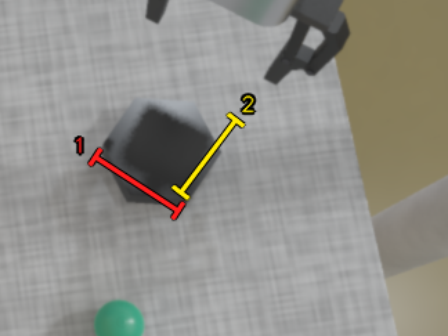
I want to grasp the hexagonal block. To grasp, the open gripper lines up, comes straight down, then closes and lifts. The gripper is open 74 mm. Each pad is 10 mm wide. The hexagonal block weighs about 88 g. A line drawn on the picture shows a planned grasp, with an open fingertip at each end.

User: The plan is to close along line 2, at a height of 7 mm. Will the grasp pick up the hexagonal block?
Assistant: No
